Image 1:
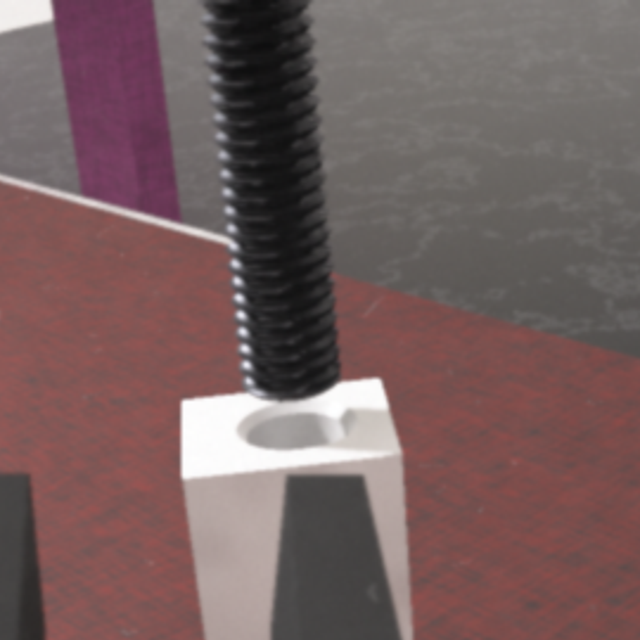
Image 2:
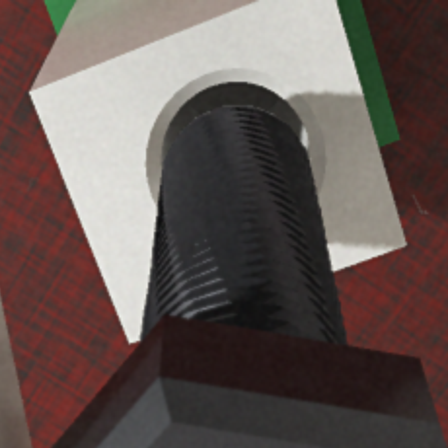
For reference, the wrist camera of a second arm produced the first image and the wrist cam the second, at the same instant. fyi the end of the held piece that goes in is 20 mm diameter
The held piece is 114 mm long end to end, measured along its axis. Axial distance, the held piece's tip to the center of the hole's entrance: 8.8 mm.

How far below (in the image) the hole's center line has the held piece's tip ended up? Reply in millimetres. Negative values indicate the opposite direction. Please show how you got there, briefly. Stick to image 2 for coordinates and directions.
Tip at [236, 181], hole at [235, 164]
Gap along the axis ≈ 8.8 mm
Pushed straight in, it lands at [235, 164]
Its miss has a component of 0.7 px toward the bottom of the picture
Scale that way ≈ 7.67 px/mm
Offset = 0.7 / 7.67 = 0.1 mm
Answer: +0.1
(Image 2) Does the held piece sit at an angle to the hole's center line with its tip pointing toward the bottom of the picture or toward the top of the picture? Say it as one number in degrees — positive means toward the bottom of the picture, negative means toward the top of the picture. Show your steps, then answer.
Tip at [236, 181]
50 mm back along its center line: [240, 310]
If it were straight, that would be at [239, 307]
The difference has a component of 2.6 px toward the bottom of the picture
At about 9.59 px/mm, that's 2.6 / 9.59 = 0.3 mm
Its tail end leans asin(0.3 / 50) = 0° that way
Answer: 0
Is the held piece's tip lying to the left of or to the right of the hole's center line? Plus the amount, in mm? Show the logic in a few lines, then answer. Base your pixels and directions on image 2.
Tip at [236, 181], hole at [235, 164]
Gap along the axis ≈ 8.8 mm
Pushed straight in, it lands at [235, 164]
Its miss has a component of 0.2 px right
Scale that way ≈ 7.46 px/mm
Offset = 0.2 / 7.46 = 0.0 mm
Answer: 0.0 mm
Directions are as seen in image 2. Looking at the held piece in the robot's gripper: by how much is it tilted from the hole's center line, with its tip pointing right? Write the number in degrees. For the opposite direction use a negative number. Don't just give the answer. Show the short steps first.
Tip at [236, 181]
50 mm back along its center line: [240, 310]
If it were straight, that would be at [239, 307]
The difference has a component of 1.4 px right
At about 9.8 px/mm, that's 1.4 / 9.8 = 0.1 mm
Its tail end leans asin(0.1 / 50) = 0° that way
Answer: 0
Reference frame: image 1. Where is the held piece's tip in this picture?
[291, 383]
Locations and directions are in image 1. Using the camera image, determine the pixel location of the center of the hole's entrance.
[296, 424]
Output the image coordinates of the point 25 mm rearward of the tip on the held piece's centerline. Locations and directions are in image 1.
[279, 258]
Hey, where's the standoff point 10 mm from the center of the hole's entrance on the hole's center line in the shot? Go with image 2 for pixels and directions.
[235, 183]
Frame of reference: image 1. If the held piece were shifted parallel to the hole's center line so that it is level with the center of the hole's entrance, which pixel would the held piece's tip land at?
[296, 424]
